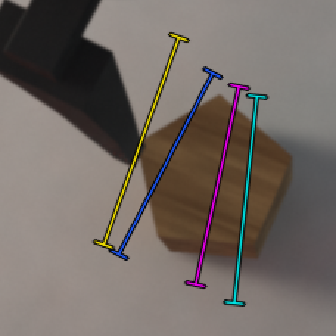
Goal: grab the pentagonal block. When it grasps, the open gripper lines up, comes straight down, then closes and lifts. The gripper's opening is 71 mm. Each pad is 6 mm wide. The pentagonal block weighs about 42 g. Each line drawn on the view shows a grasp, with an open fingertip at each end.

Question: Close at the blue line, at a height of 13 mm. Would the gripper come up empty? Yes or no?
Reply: Yes
